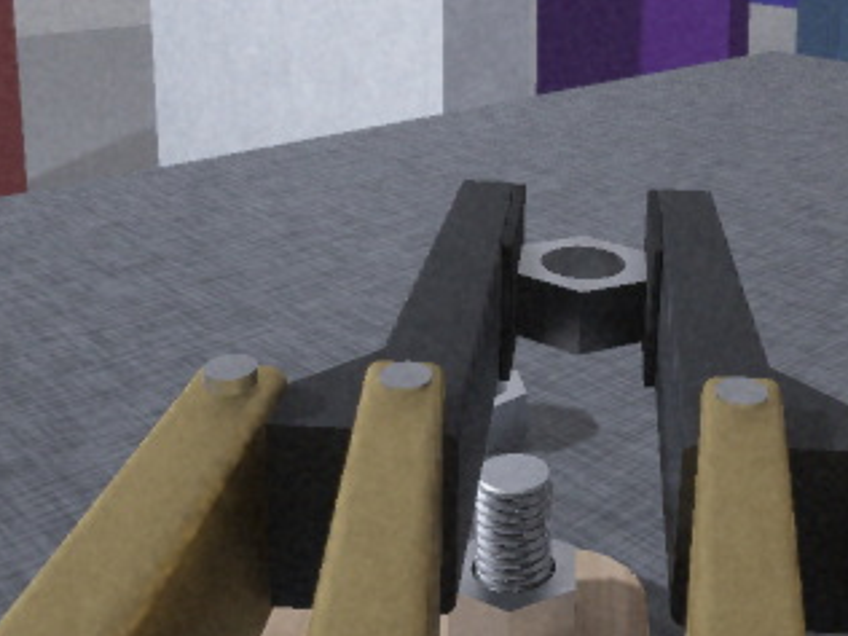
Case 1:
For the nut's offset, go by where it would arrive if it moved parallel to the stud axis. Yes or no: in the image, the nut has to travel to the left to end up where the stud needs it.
Yes

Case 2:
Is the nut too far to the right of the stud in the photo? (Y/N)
Y

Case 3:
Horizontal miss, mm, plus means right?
8.2 mm

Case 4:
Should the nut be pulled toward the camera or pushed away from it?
pulled

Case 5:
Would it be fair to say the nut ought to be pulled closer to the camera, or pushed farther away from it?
pulled

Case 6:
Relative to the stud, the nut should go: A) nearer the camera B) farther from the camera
A

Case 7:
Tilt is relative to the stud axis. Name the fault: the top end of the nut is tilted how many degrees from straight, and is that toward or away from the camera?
2 degrees toward the camera

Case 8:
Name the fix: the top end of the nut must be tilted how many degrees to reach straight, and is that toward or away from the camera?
2 degrees away from the camera

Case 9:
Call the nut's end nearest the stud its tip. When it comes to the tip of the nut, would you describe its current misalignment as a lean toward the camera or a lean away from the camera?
Away

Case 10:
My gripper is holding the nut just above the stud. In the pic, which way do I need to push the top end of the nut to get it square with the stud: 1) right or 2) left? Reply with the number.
2

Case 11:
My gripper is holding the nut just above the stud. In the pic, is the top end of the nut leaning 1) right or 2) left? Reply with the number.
1
